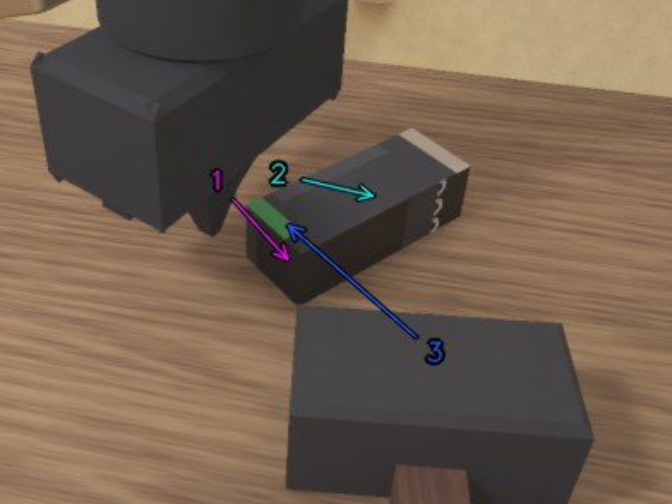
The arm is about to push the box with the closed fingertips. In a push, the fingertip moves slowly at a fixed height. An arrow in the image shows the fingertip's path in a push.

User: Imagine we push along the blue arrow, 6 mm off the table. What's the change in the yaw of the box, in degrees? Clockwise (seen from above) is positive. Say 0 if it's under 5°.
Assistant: 45
